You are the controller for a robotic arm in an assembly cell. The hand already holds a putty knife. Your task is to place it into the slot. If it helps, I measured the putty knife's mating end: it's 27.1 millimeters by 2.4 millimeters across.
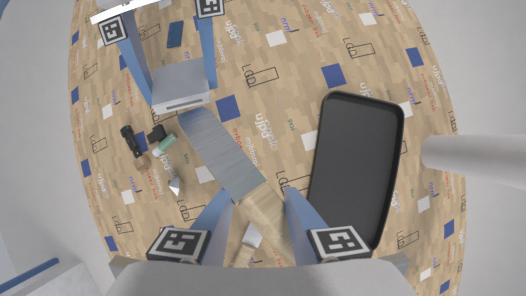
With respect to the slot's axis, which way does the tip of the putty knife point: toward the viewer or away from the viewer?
Toward
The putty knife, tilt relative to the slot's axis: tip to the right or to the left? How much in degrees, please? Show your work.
Tip at (190, 110)
50 mm back along its center line: (231, 167)
If it were straight, that would be at (200, 178)
The difference has a component of 33.9 px to the right
At about 1.65 px/mm, that's 33.9 / 1.65 = 20.5 mm
Its back end leans asin(20.5 / 50) = 24° that way, so its tip points to the left
So: Left, 24°
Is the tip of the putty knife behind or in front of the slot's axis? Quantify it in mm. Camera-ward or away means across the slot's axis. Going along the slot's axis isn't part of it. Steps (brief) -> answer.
Tip at (190, 110), slot at (184, 104)
Gap along the axis ≈ 10.6 mm
Pushed straight in, it lands at (189, 99)
Its miss has a component of 4.3 px toward the viewer
Scale that way ≈ 0.9 px/mm
Offset = 4.3 / 0.9 = 4.8 mm
So: In front, 4.8 mm
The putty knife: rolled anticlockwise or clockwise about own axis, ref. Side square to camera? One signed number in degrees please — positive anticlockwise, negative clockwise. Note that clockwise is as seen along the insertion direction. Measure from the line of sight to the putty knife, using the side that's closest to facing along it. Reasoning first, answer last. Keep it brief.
Across its tip, its midline runs from (177, 115) to (202, 106)
Square to the camera, that would run from (178, 119) to (202, 101)
So it's rolled about 30° clockwise
So: -30
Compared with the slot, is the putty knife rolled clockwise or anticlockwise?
Clockwise
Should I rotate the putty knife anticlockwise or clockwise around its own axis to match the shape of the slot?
Anticlockwise
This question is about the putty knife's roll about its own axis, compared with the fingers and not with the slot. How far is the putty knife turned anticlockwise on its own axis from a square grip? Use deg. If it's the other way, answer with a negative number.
-29
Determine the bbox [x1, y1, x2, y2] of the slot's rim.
[166, 98, 202, 109]
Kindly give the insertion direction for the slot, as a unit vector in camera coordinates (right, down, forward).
[-0.28, -0.87, 0.42]
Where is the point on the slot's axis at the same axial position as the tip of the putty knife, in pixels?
(185, 115)
